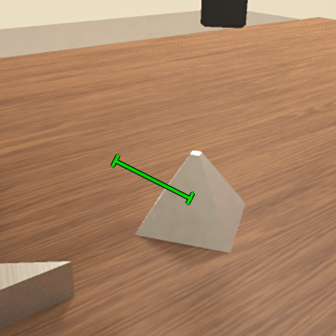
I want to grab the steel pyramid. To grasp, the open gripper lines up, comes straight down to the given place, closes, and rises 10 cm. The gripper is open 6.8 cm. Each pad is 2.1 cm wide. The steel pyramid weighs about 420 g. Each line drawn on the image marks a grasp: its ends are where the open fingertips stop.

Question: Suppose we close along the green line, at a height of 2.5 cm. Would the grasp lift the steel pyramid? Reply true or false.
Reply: false
